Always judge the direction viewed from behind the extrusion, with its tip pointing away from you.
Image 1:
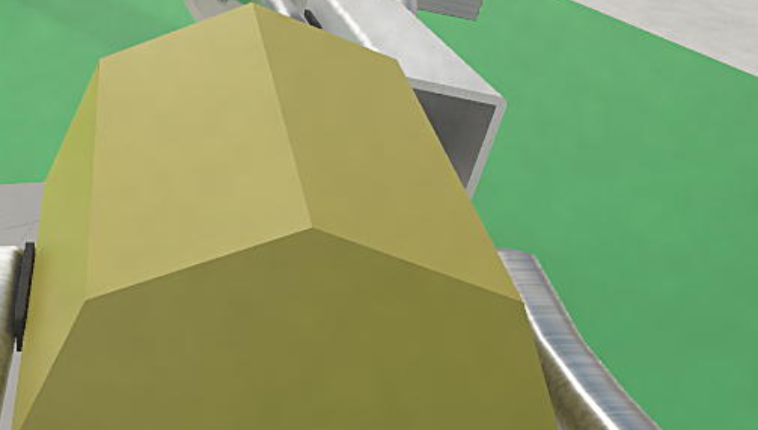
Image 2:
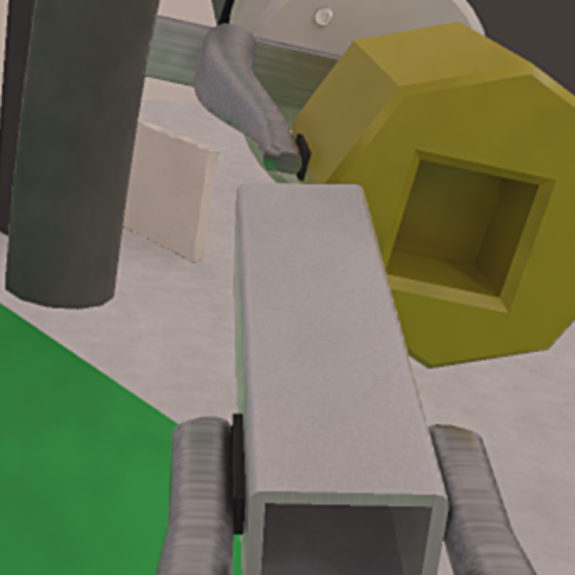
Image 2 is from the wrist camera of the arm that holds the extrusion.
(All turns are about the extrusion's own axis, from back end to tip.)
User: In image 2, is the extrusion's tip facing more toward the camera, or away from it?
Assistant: away

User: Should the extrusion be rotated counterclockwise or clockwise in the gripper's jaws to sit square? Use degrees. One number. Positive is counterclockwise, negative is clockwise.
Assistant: -1.0
